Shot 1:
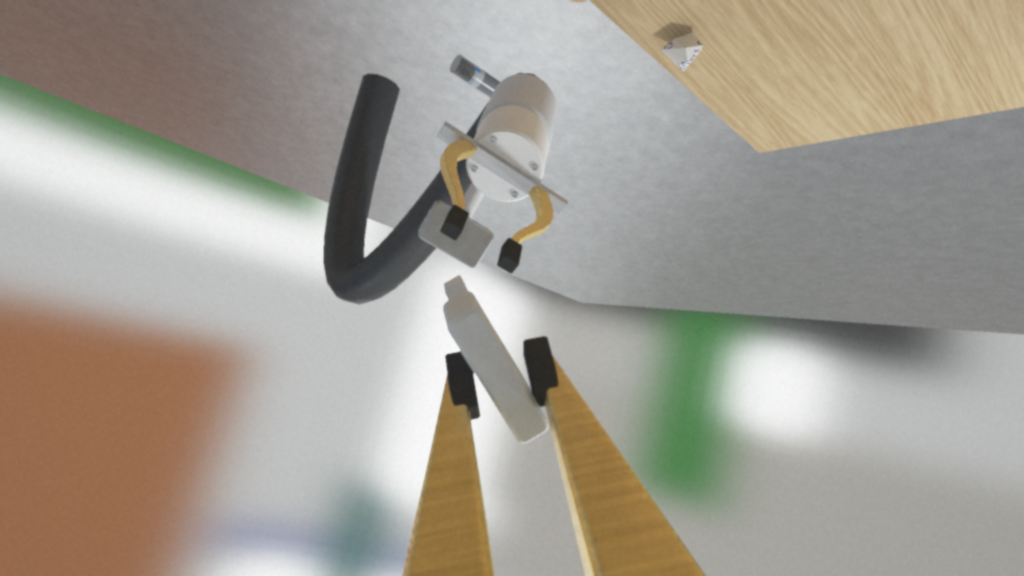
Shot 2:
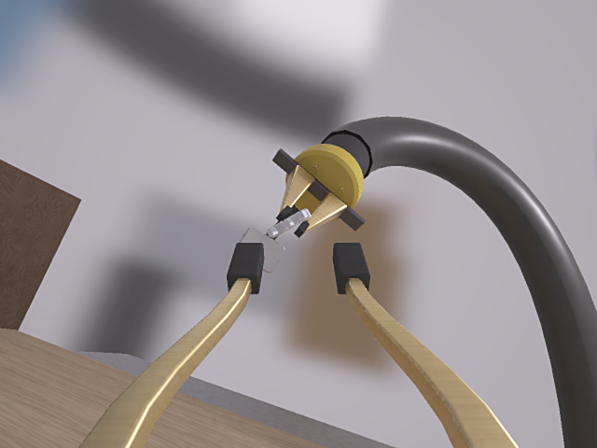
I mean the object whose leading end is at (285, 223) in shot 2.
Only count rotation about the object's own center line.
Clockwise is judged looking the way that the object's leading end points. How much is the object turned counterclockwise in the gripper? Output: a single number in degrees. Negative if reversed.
21
